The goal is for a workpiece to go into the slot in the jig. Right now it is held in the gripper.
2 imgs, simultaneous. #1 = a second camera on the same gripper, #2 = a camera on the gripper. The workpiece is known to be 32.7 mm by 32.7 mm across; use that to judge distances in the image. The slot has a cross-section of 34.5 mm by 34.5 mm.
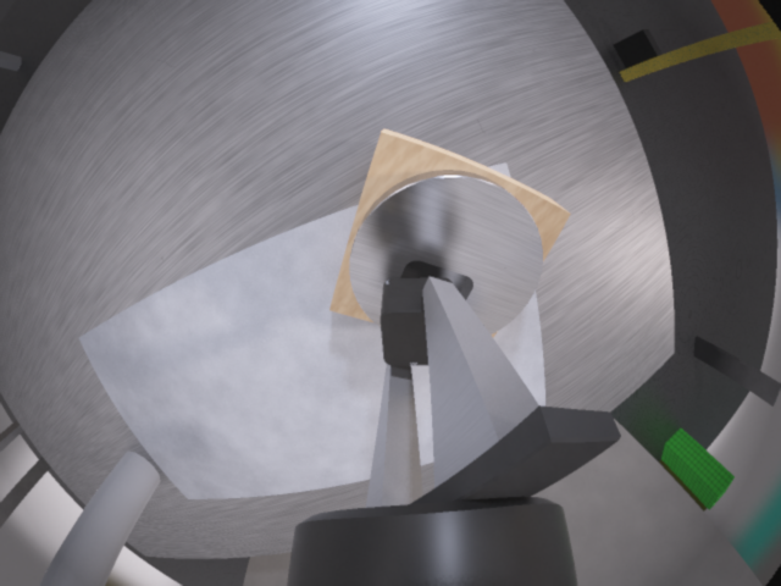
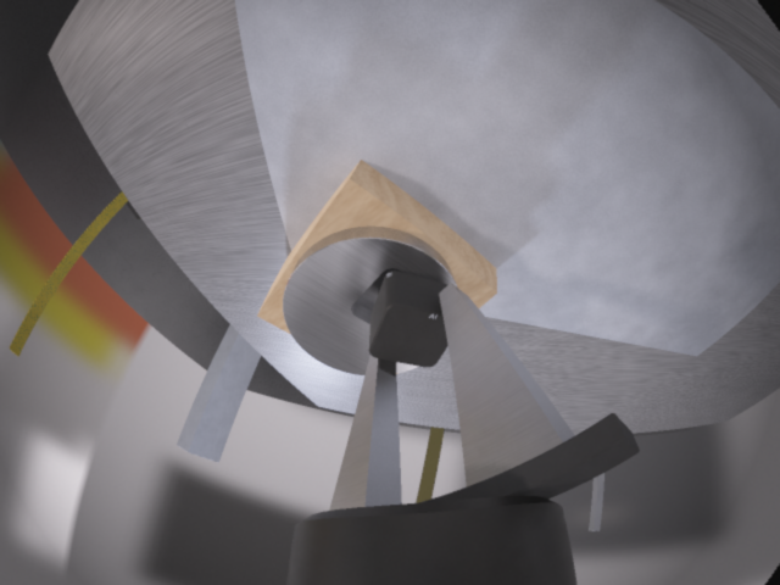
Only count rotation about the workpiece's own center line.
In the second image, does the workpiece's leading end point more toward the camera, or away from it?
away

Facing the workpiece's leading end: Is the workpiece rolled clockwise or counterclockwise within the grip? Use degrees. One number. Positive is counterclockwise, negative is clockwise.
-21.1

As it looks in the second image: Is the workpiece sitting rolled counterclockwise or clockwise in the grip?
counterclockwise

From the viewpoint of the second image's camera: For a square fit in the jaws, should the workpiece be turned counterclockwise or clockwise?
clockwise
